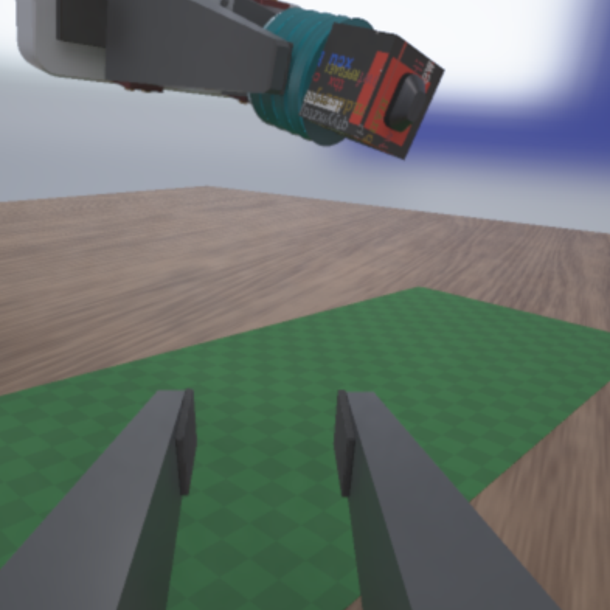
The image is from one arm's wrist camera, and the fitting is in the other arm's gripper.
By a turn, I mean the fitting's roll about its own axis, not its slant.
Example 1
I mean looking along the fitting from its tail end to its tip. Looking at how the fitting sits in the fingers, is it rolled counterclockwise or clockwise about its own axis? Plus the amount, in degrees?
Counterclockwise, 13°
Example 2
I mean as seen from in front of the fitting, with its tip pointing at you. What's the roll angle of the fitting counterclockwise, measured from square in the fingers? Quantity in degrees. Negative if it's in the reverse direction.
-13
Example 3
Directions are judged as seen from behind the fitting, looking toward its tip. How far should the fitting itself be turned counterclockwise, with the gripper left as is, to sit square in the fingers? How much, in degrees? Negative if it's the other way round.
-13
